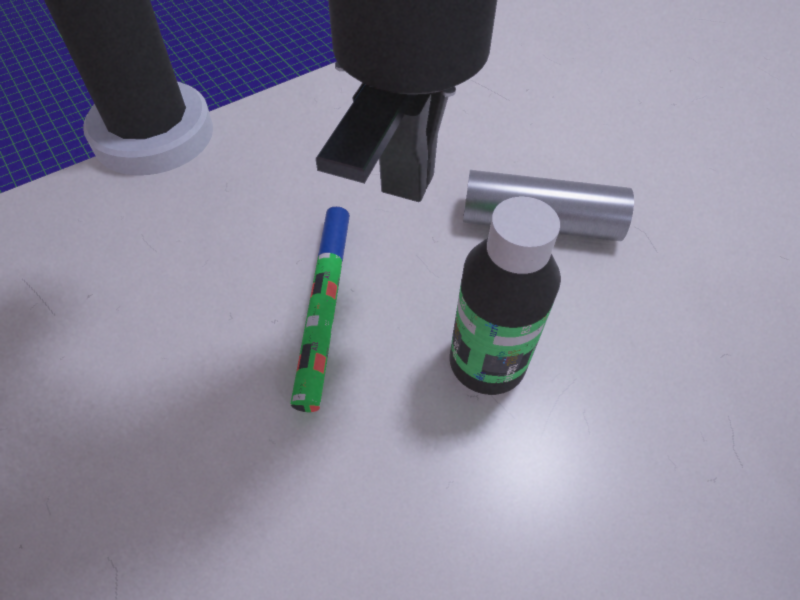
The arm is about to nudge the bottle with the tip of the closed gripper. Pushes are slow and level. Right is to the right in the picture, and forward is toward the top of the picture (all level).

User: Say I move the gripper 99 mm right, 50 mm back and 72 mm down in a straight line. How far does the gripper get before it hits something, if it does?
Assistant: About 36 mm
